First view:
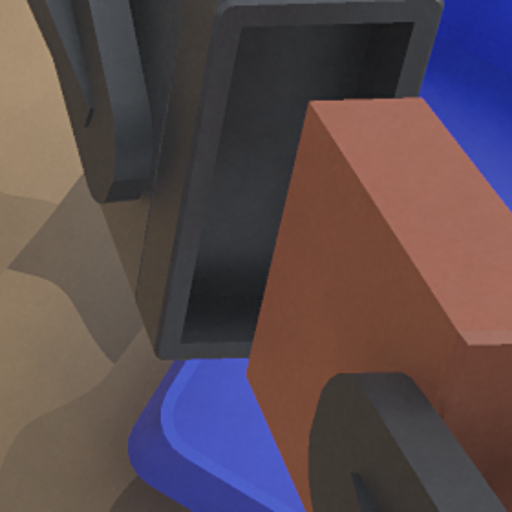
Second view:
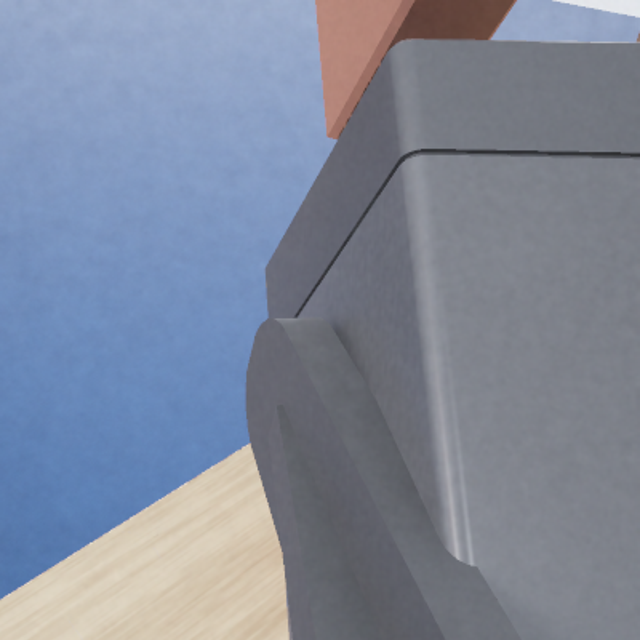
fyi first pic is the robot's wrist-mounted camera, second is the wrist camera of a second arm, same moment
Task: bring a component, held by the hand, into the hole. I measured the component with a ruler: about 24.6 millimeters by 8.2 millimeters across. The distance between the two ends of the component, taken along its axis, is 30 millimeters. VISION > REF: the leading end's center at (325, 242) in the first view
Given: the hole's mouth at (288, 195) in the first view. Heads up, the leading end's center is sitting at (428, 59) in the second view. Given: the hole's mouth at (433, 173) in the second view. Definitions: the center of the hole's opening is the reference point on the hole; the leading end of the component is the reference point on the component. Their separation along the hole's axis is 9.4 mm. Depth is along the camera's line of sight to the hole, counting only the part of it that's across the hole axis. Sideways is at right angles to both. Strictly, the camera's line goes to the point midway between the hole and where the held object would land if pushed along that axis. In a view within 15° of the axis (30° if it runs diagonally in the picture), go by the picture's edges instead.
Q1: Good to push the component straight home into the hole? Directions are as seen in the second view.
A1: Yes. It's lined up and straight, so slide it straight in.
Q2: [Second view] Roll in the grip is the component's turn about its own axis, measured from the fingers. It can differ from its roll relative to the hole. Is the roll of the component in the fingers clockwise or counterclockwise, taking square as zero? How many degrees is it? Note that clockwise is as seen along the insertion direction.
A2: 0°
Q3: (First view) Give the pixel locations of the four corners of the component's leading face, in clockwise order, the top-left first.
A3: (312, 104), (409, 101), (336, 362), (251, 365)
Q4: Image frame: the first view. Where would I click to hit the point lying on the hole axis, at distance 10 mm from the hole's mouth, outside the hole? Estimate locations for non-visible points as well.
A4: (324, 260)
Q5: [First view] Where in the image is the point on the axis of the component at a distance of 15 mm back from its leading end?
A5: (390, 354)
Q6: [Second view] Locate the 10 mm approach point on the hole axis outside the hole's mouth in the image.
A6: (420, 62)
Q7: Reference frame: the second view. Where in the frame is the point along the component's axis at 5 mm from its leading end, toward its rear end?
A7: (421, 5)
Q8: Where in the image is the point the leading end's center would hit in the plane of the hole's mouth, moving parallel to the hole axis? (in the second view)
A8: (440, 165)
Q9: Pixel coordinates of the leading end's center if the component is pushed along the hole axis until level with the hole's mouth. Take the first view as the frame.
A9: (290, 181)
